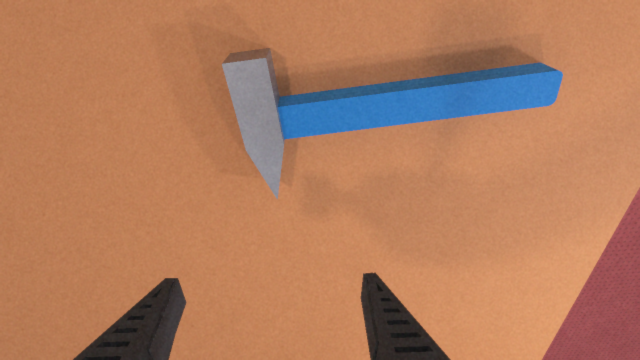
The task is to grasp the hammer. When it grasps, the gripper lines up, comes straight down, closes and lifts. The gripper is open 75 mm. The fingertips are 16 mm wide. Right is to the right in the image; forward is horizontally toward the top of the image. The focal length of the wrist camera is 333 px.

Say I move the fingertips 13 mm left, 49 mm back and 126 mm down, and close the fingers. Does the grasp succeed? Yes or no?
No

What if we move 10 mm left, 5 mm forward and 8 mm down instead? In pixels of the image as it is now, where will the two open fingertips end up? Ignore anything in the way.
[161, 268] and [336, 264]

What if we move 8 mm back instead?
[186, 301] and [359, 297]

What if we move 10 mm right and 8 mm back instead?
[209, 301] and [382, 296]

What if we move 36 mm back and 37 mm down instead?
[217, 277] and [348, 274]
